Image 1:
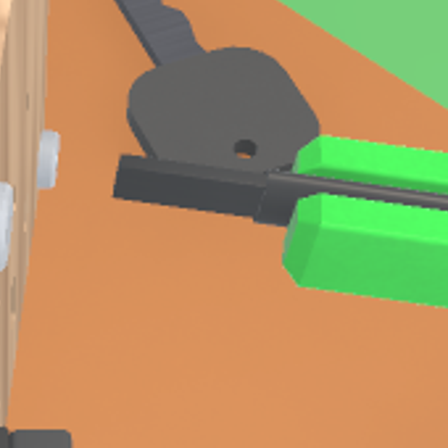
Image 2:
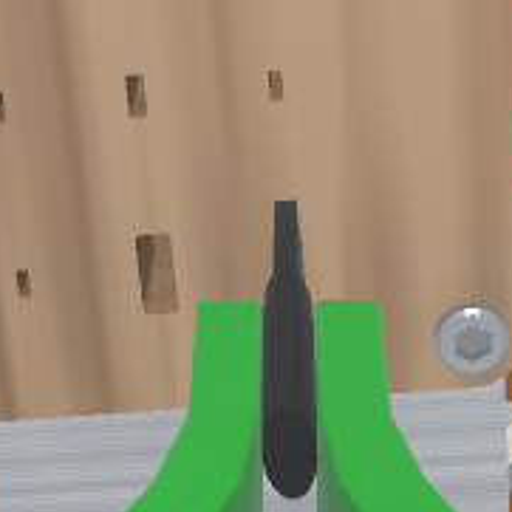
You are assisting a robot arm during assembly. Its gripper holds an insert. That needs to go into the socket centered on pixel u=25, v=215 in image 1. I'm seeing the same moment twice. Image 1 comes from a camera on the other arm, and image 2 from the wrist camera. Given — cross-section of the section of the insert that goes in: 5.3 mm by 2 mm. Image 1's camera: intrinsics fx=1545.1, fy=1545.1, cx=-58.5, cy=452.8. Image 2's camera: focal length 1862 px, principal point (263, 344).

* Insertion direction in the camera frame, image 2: [0.01, -0.41, 0.91]
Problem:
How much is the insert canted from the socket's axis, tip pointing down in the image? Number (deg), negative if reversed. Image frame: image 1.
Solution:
-3
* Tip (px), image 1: (116, 175)
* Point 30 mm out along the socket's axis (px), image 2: (292, 407)
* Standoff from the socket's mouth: 9.6 mm
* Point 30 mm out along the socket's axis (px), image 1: (299, 238)
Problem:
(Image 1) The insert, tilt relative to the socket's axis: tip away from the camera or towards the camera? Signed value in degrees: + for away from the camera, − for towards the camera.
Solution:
-3
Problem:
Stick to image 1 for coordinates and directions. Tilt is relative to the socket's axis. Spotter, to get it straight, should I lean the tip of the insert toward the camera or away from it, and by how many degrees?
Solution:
Away from the camera, 3°
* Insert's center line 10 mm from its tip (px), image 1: (209, 189)
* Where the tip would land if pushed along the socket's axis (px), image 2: (287, 190)
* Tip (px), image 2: (287, 227)
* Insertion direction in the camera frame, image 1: [-0.99, -0.10, 0.10]
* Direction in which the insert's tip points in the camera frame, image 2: [0.01, -0.48, 0.88]
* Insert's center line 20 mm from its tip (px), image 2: (288, 339)
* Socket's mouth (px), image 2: (291, 264)
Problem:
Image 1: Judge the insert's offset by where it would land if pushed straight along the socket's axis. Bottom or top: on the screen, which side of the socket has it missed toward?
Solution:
top
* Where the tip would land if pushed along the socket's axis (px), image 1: (27, 168)
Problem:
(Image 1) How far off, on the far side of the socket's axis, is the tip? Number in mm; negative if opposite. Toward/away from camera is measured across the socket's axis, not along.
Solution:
-5.2
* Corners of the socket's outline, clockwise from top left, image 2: (275, 236), (301, 234), (306, 292), (280, 293)
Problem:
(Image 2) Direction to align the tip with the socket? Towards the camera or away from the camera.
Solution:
Away
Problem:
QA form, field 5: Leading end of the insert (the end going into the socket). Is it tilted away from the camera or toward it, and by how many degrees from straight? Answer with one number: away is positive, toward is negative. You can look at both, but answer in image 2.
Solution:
-5°
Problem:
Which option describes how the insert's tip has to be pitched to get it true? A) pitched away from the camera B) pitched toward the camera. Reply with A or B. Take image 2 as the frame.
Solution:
A
